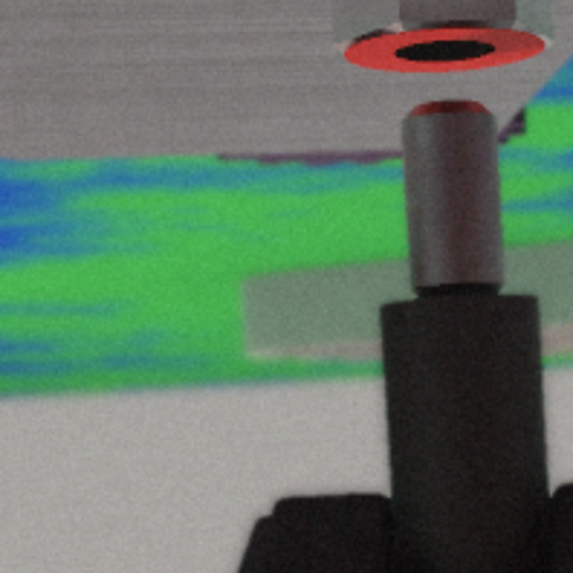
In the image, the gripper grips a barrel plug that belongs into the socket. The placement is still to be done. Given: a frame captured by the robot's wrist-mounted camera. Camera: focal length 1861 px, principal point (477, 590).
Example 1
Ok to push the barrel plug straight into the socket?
Yes. It's lined up and straight, so slide it straight in.
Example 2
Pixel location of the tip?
(447, 106)
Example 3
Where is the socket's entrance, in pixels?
(444, 50)
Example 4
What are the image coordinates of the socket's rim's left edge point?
(394, 53)
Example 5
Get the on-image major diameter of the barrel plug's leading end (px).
68 px
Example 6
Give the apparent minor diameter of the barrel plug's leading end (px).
12 px
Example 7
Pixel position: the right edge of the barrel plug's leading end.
(481, 104)
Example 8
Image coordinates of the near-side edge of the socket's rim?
(444, 39)
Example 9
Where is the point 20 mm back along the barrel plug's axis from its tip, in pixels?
(468, 459)
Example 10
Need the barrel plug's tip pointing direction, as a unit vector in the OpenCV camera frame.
[-0.06, -1.00, -0.08]
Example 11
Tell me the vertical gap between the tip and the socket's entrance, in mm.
3 mm
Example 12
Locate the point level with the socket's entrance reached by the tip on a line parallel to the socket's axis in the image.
(444, 50)
